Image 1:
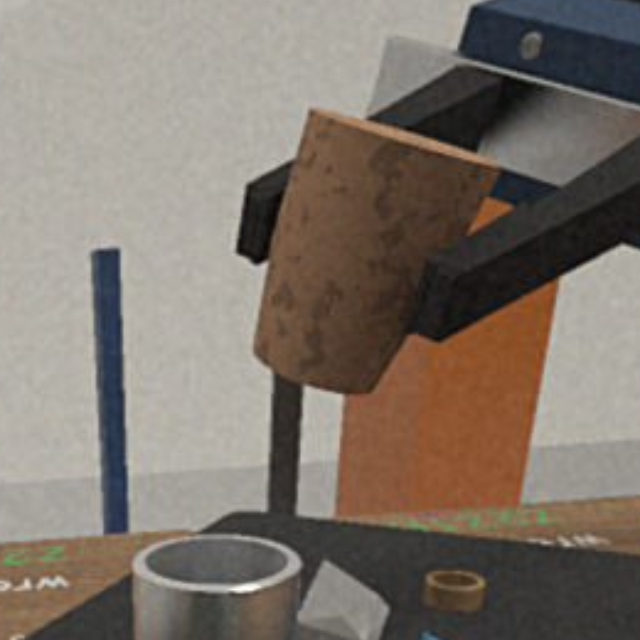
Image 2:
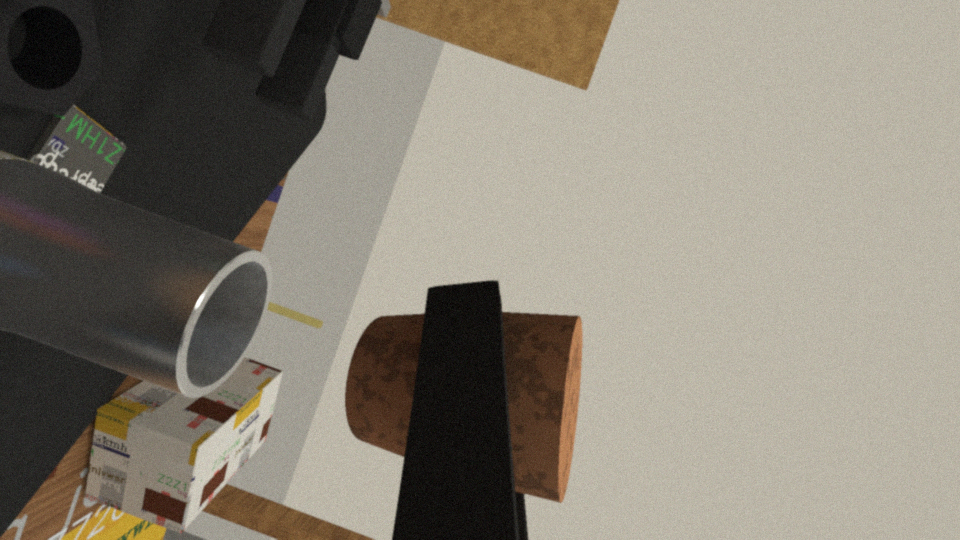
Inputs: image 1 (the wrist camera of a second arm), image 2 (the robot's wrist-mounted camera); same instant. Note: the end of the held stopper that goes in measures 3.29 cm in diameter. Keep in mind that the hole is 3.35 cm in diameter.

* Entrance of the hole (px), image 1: (215, 559)
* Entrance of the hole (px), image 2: (231, 323)
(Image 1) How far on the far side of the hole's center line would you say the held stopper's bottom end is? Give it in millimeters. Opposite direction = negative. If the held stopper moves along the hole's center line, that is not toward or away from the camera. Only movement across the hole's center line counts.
-0.2
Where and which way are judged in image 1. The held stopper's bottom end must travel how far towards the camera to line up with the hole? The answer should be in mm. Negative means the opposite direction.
-0.2
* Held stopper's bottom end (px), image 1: (313, 367)
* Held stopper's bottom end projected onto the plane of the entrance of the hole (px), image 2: (195, 310)
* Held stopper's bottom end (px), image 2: (377, 377)
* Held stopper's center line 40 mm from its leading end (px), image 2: (563, 404)
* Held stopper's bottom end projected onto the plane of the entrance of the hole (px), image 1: (300, 561)
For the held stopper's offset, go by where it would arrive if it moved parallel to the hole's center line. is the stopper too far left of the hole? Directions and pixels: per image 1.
no
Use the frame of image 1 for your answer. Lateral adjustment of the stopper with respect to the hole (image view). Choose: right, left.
Left
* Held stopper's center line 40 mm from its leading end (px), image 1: (401, 146)
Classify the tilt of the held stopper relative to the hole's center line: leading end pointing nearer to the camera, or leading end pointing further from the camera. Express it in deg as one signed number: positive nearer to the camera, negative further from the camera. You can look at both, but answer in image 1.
-11
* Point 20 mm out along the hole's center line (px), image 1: (216, 474)
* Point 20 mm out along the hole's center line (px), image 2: (304, 350)
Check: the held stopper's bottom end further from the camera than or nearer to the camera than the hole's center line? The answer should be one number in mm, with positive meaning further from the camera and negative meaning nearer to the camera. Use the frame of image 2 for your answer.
-19.5
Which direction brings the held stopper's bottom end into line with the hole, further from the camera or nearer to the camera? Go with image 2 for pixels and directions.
Further
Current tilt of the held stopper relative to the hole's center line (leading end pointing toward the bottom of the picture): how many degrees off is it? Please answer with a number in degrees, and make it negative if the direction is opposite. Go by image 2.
10
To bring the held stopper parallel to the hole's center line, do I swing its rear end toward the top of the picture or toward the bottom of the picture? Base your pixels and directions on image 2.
Down
